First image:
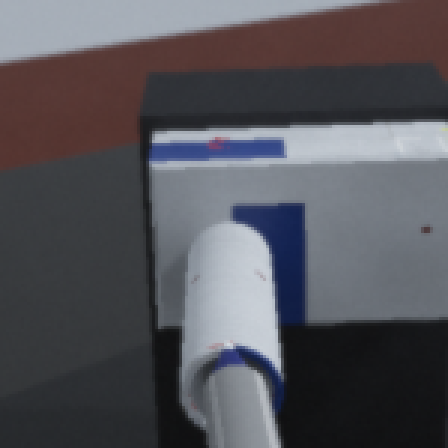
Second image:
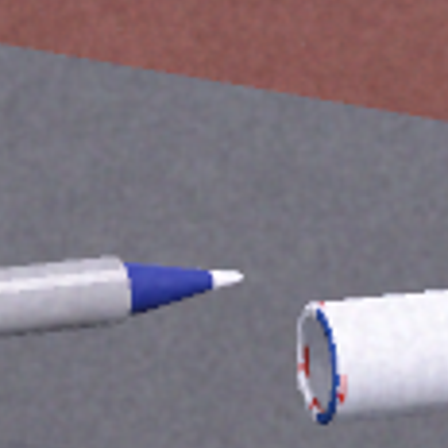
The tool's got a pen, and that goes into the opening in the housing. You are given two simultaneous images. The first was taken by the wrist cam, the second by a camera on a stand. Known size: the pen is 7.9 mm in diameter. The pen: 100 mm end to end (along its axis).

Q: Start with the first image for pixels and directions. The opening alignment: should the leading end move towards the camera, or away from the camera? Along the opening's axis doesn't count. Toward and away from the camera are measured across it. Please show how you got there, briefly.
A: The first image: leading end at x=226, y=344, opening at x=231, y=393
The second image: leading end at x=240, y=277, opening at x=314, y=364
Let g be the gap along the axis, d the offset away from the first image's camera, and s the offset to the right in the first image
s ≈ -0.6 mm
In the first image it looks -6.4 mm out along the axis: 0.44 g + 0.9 d = -6.4
In the second image it looks 7.5 mm out along the axis: 0.95 g + 0.1 d - 0.31 s = 7.5
Solving: g = 8.9 mm, d = -11.5 mm
=> away
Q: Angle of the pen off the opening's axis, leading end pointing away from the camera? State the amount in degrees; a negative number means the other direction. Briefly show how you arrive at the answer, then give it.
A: If it were straight, the pen would be seen about 24° from end-on
It's seen about 24° from end-on
Its rear end leans 24 - 24 = 0°
=> 0
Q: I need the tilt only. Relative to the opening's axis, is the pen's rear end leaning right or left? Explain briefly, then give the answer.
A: Leading end at x=226, y=344
20 mm back along its center line: x=238, y=412
If it were straight, that would be at x=226, y=413
The difference has a component of 11.3 px right
At about 8.55 px/mm, that's 11.3 / 8.55 = 1.3 mm
Its rear end leans asin(1.3 / 20) = 4° that way, so its leading end points left
=> right
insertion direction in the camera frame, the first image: [0.02, -0.43, 0.90]
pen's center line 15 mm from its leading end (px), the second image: x=120, y=290
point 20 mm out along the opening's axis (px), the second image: x=153, y=381
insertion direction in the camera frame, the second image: [0.92, -0.12, 0.37]
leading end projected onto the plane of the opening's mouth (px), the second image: x=313, y=270
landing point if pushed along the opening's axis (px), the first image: x=225, y=318
